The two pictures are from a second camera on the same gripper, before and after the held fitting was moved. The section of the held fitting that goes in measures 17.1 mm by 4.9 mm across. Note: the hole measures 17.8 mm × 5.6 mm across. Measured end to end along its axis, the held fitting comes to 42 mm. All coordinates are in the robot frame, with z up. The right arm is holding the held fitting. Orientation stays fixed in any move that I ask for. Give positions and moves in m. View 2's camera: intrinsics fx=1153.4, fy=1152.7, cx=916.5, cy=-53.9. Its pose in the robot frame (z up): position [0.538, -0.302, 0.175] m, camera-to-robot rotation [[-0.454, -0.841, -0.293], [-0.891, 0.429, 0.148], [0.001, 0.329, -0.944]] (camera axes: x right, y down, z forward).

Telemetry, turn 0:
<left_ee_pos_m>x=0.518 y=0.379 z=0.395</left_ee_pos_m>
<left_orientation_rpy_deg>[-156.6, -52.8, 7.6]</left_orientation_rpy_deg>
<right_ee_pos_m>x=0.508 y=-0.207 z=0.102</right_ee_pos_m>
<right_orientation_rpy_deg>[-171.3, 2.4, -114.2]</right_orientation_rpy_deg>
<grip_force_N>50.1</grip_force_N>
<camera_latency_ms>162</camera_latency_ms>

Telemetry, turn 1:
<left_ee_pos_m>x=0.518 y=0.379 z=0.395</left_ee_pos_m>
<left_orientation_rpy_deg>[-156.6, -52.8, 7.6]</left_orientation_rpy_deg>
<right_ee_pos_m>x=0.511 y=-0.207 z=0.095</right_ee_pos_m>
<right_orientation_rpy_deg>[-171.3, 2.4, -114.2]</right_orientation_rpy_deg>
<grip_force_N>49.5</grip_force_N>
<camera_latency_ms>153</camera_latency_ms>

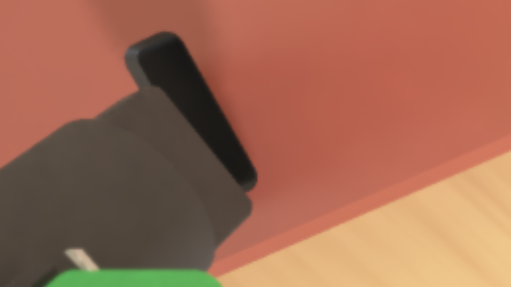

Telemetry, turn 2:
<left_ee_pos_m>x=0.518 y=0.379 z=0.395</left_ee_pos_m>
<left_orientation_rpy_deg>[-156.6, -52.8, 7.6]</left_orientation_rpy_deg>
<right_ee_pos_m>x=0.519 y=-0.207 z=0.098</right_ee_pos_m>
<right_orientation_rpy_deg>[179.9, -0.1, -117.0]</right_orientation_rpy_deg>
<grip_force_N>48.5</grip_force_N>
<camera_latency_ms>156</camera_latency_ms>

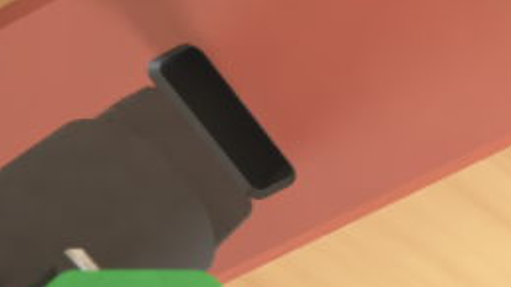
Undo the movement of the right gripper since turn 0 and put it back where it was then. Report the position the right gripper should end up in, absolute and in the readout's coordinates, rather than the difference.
x=0.508 y=-0.207 z=0.102
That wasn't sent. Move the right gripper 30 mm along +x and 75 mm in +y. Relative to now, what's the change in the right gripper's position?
x=0.030 y=0.075 z=0.000
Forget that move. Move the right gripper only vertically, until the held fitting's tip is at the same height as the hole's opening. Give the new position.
x=0.519 y=-0.207 z=0.092
